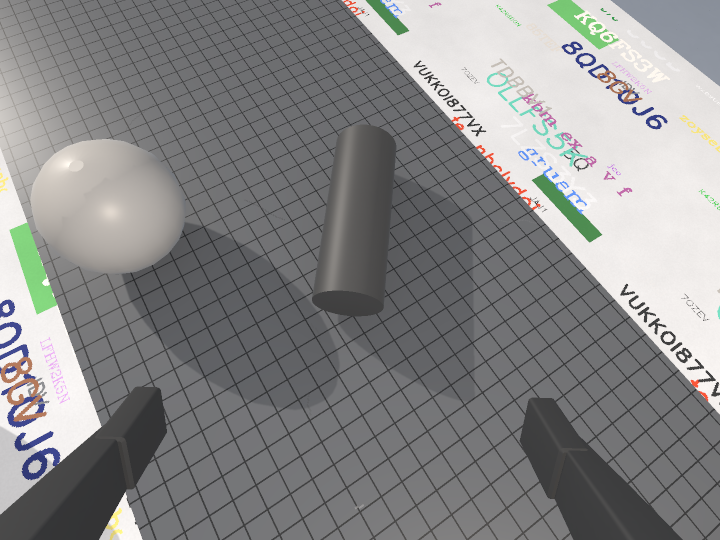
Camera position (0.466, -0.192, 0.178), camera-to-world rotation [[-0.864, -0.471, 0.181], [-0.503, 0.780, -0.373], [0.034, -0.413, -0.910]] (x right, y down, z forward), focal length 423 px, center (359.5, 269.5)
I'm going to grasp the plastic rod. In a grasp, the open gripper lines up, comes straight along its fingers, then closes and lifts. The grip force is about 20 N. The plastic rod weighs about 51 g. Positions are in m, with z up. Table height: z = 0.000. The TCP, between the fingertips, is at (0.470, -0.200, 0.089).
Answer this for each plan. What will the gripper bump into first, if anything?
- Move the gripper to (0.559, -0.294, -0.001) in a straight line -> The plastic rod
